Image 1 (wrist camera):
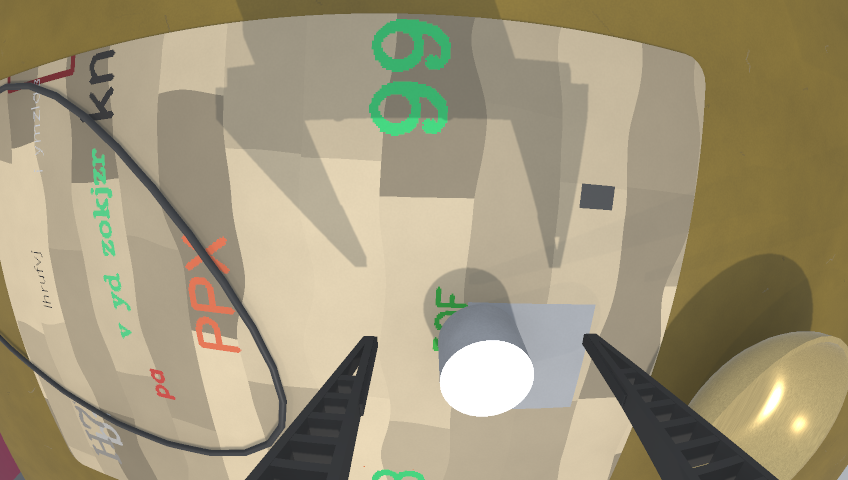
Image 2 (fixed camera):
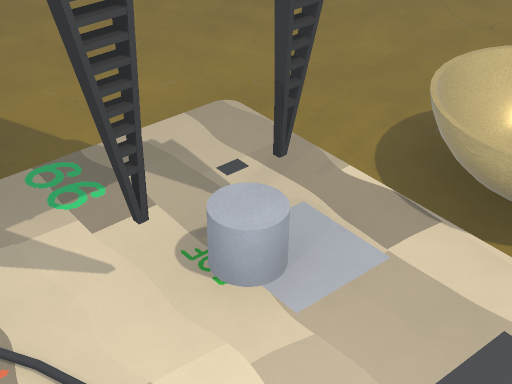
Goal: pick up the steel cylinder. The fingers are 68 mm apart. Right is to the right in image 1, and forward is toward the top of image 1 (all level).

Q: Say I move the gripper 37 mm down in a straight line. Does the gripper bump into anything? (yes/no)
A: yes
